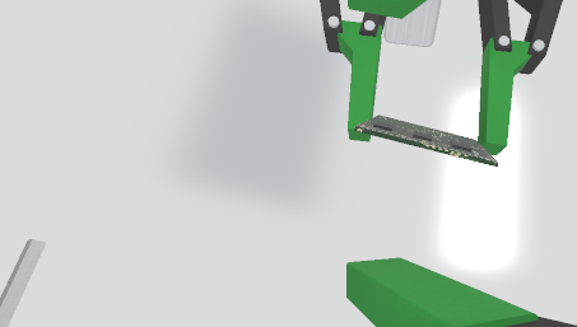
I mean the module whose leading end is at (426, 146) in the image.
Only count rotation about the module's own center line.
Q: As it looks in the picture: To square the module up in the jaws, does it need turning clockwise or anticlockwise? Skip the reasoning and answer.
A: Anticlockwise
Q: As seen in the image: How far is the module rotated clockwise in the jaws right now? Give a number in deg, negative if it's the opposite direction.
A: 8
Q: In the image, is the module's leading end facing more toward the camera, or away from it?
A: Toward
